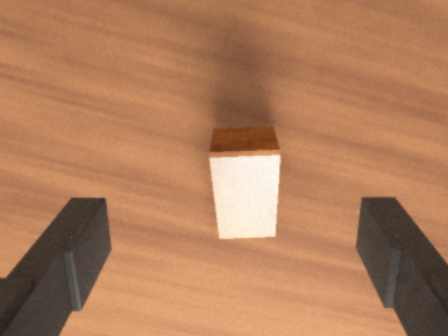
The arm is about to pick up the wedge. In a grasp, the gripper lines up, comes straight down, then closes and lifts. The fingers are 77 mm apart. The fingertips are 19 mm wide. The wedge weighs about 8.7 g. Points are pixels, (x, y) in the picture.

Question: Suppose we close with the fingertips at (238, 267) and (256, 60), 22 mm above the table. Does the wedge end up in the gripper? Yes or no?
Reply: No
